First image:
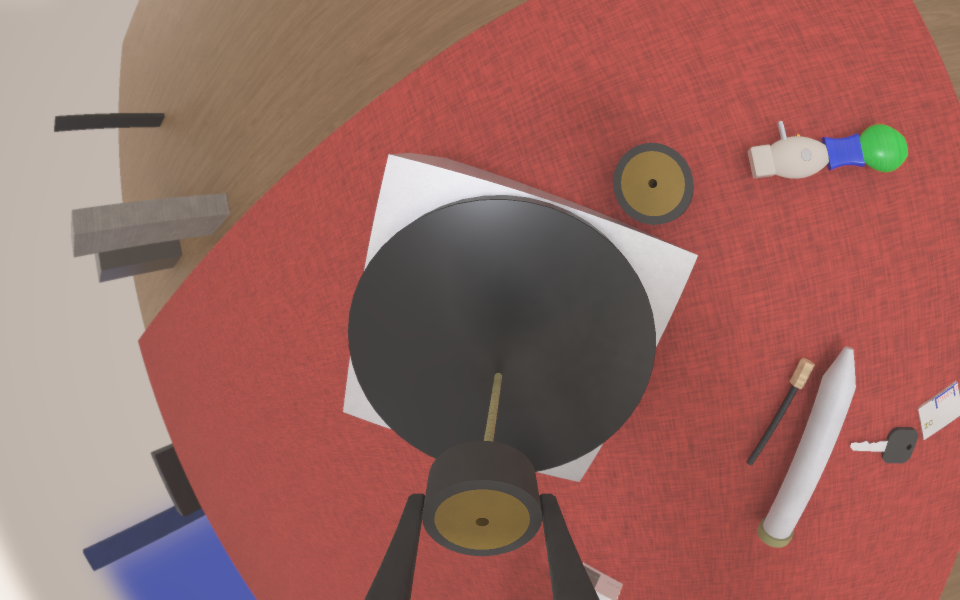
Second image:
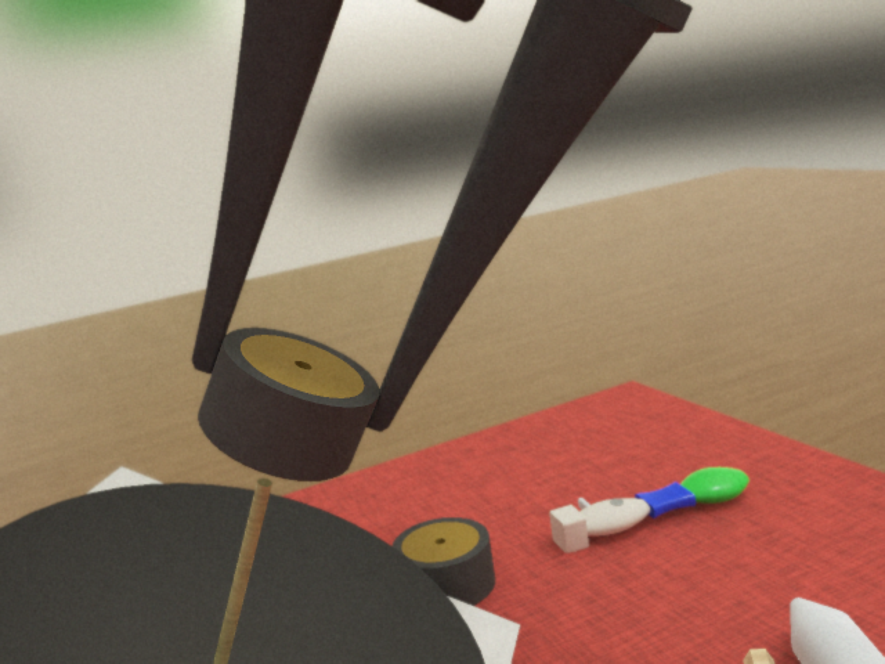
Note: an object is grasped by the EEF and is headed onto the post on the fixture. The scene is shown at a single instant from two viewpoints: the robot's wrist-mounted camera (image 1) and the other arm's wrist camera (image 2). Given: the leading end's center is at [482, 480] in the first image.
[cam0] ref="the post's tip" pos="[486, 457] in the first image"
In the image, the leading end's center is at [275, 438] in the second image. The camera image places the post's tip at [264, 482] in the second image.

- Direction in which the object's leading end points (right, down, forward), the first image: [0.01, -0.30, 0.95]
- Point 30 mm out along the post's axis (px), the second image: [290, 379]
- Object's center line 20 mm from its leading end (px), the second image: [302, 368]
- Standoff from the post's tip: 13 mm
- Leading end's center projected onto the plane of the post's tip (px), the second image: [264, 482]
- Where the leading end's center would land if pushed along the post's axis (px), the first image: [485, 457]
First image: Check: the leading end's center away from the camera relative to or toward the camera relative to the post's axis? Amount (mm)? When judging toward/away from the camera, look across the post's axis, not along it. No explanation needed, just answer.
0 mm
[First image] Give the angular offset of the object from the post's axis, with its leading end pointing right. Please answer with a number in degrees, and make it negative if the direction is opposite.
-6.0
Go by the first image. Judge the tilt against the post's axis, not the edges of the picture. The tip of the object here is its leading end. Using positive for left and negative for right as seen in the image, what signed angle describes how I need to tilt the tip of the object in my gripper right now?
-6.0°
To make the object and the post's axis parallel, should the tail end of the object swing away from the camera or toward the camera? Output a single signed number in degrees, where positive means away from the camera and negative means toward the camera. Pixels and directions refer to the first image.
4.2
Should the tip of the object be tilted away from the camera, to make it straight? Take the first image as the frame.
No
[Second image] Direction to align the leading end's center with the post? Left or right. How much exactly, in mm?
0 mm
